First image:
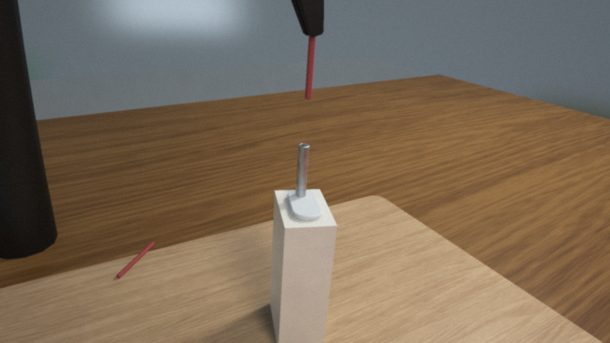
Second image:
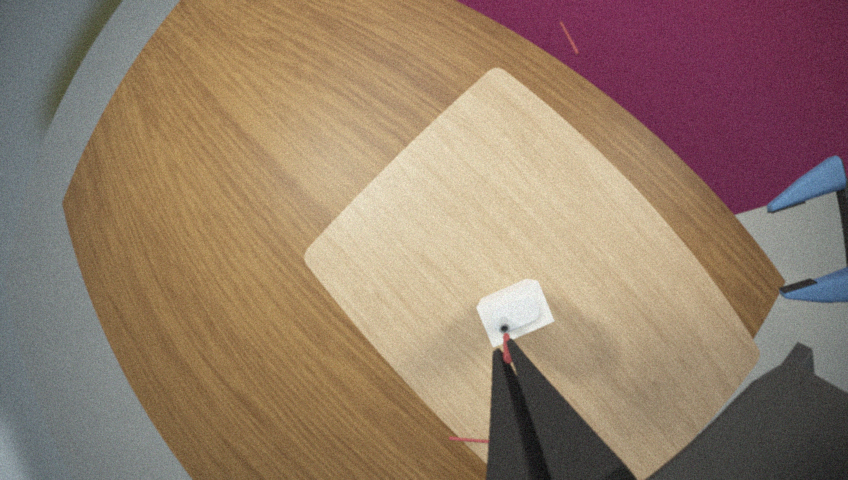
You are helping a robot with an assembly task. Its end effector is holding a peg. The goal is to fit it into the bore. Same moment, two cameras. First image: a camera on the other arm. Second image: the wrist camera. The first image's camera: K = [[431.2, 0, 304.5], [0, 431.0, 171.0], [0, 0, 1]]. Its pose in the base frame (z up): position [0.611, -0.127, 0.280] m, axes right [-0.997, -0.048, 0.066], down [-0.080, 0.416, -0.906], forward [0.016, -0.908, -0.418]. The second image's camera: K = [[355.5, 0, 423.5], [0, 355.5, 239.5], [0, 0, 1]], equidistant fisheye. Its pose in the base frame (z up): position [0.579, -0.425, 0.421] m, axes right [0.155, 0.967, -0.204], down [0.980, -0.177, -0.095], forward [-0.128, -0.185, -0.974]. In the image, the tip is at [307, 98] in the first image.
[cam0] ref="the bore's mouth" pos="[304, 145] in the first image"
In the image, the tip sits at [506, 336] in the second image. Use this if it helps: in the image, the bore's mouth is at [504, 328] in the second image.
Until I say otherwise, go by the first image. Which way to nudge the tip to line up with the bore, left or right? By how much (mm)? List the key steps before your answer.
Tip at [307, 98], bore at [304, 145]
Gap along the axis ≈ 35.3 mm
Pushed straight in, it lands at [304, 145]
Its miss has a component of 0.7 px right
Scale that way ≈ 1.35 px/mm
Offset = 0.7 / 1.35 = 0.5 mm
So: 0.5 mm left

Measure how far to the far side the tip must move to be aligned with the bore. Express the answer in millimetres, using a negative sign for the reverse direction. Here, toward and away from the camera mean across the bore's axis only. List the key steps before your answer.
Tip at [307, 98], bore at [304, 145]
Gap along the axis ≈ 35.3 mm
Pushed straight in, it lands at [304, 145]
Its miss has a component of 0.2 px to the near side
Scale that way ≈ 0.49 px/mm
Offset = 0.2 / 0.49 = 0.4 mm
So: +0.4
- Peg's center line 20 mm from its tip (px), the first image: [309, 70]
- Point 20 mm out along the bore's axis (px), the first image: [305, 119]
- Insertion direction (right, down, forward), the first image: [-0.07, 0.91, 0.42]
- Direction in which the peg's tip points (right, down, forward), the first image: [-0.06, 0.91, 0.41]
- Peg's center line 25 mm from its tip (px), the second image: [507, 344]
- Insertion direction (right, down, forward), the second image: [0.20, 0.09, 0.97]
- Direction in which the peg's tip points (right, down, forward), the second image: [0.21, 0.09, 0.97]
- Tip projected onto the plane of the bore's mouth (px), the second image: [505, 328]
